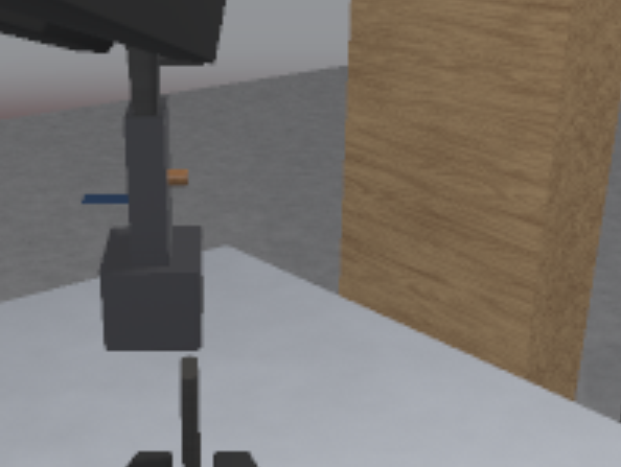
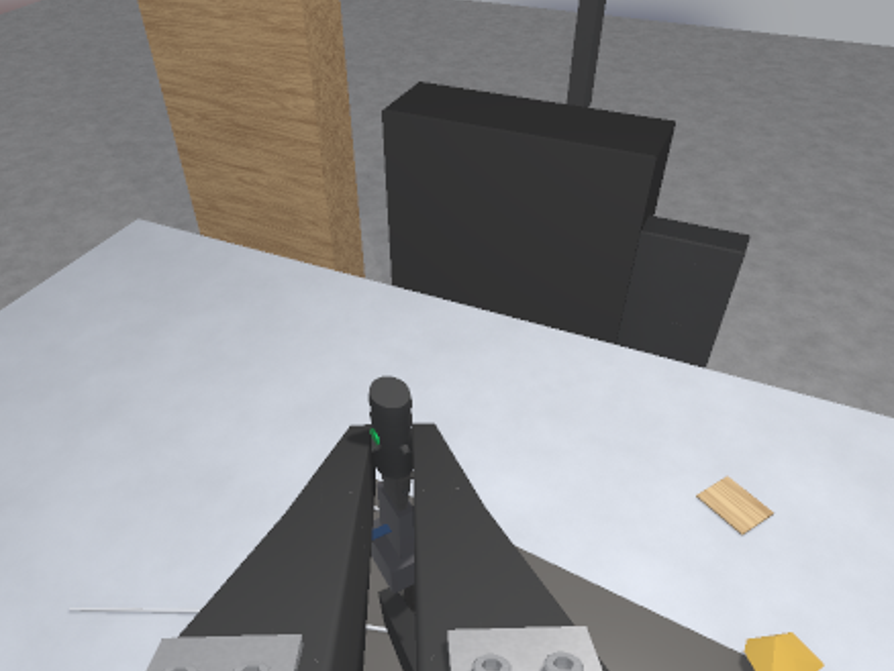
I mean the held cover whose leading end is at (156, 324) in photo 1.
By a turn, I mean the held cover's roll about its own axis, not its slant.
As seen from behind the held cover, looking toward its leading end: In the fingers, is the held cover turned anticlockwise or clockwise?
anticlockwise
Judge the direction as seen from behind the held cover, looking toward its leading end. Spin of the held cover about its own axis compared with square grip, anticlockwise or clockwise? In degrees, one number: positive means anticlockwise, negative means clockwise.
+27
